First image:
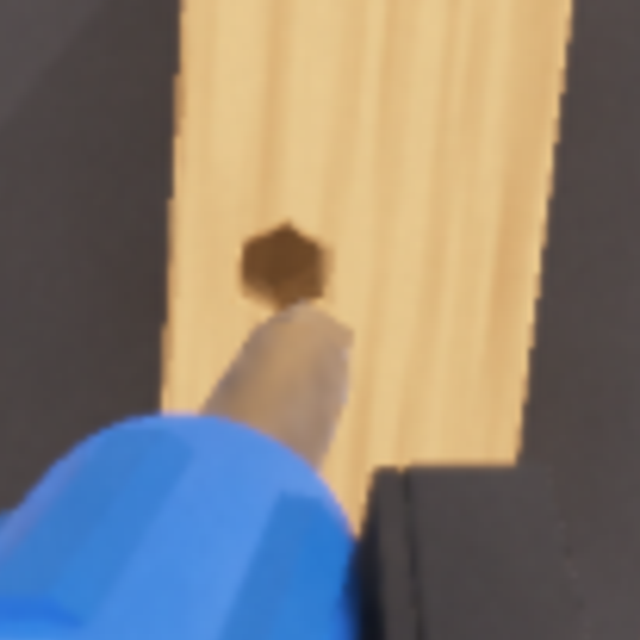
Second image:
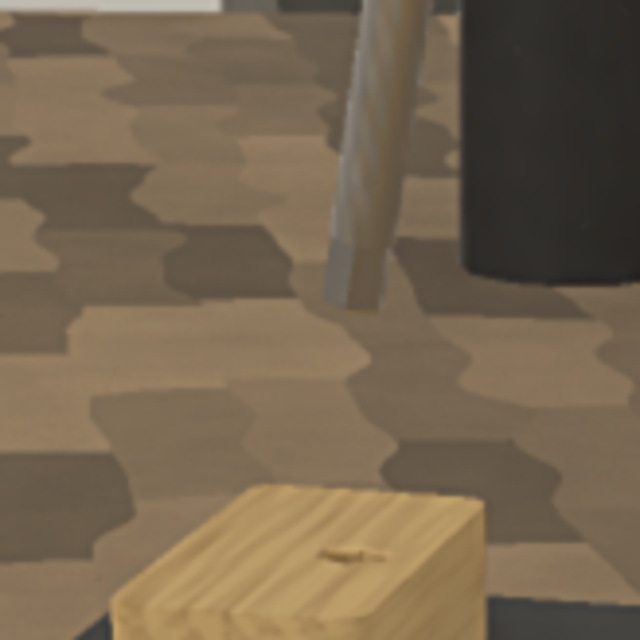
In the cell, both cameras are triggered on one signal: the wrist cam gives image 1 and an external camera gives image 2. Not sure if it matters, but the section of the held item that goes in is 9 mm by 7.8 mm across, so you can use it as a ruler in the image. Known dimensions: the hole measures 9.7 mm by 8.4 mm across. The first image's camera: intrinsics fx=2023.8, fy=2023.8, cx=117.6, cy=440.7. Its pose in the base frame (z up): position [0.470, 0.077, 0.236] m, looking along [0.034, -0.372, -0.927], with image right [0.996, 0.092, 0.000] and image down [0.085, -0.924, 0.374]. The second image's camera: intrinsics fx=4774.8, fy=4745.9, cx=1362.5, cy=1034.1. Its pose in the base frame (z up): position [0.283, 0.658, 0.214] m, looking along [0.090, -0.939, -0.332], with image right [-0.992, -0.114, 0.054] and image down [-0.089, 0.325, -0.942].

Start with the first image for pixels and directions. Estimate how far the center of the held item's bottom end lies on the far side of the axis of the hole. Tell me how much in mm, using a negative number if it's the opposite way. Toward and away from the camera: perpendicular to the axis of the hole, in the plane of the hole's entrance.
-5
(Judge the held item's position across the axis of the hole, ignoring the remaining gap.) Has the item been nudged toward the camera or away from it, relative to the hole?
Toward it
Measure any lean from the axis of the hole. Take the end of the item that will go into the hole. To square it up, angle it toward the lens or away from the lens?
Toward the lens
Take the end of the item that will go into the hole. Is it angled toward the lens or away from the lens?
Away from the lens
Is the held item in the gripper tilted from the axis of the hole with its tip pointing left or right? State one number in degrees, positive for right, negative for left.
8.3
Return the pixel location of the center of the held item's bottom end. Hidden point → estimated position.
(303, 354)
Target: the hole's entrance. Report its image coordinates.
(283, 274)
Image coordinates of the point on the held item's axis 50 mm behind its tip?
(214, 530)
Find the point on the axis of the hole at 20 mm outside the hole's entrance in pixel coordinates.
(300, 341)
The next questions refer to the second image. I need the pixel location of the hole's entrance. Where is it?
(354, 554)
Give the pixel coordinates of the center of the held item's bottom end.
(352, 304)
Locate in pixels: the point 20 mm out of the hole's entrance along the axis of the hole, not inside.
(352, 415)
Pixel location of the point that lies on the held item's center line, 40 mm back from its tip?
(394, 27)
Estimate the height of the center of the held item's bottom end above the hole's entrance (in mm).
37 mm
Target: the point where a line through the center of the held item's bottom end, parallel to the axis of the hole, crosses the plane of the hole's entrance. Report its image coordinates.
(356, 562)
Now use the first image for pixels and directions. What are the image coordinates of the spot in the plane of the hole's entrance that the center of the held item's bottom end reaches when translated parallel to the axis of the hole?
(271, 227)
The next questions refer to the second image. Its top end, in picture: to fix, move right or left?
left
